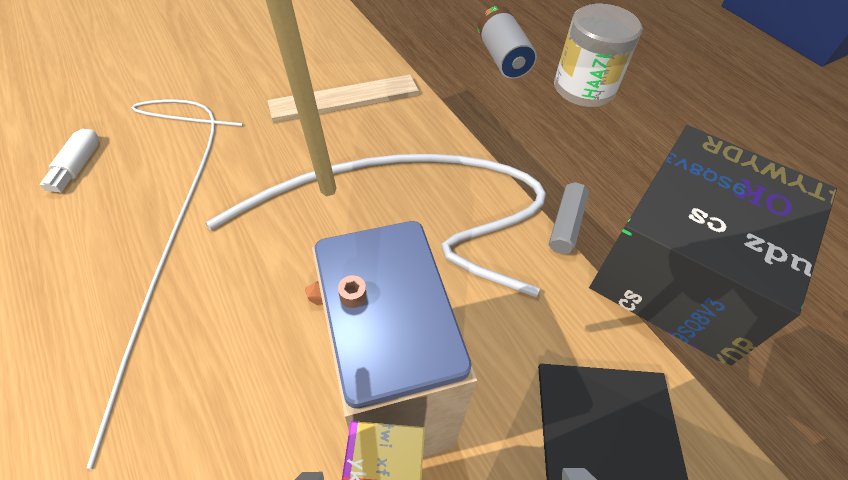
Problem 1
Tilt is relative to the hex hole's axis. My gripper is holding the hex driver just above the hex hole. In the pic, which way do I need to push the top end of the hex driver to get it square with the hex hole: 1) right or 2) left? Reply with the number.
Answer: 1

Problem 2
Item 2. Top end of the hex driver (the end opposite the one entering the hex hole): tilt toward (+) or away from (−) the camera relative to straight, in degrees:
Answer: 4°

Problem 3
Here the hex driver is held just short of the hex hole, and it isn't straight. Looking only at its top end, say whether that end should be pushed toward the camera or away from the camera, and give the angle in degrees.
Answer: Away from the camera, 4°

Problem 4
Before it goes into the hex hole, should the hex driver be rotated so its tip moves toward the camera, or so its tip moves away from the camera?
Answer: It should be rotated so its tip moves toward the camera.

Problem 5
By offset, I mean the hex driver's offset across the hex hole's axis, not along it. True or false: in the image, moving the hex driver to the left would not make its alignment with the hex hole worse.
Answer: False
